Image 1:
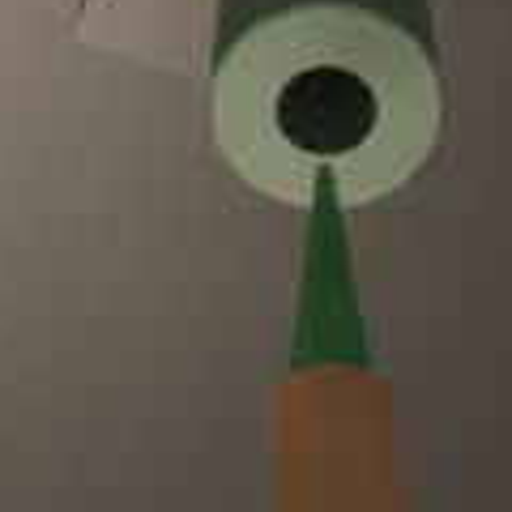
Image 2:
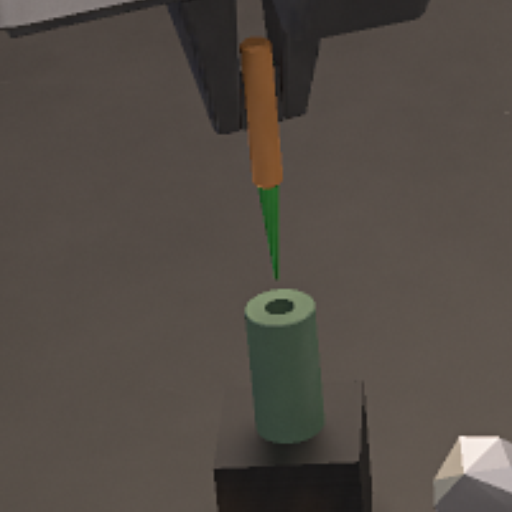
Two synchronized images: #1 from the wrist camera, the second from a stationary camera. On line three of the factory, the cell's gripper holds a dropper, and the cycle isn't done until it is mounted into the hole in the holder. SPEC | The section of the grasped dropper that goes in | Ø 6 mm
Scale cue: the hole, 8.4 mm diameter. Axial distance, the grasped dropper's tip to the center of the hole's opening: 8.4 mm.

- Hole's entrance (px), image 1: [326, 111]
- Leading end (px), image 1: [324, 170]
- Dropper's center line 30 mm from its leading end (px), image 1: [331, 404]
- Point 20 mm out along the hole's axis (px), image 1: [330, 240]
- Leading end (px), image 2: [277, 279]
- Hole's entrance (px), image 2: [279, 306]
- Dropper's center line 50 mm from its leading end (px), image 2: [262, 118]
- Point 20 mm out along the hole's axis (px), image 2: [273, 244]
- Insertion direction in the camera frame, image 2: [0.06, 0.93, 0.36]
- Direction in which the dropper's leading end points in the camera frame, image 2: [0.06, 0.93, 0.36]
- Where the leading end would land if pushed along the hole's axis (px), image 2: [279, 305]
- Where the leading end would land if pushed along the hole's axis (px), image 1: [323, 120]
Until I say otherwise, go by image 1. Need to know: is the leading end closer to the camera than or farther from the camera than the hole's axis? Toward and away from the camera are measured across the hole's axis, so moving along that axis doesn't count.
Farther
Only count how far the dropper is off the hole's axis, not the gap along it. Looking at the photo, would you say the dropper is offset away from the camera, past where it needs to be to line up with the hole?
Yes
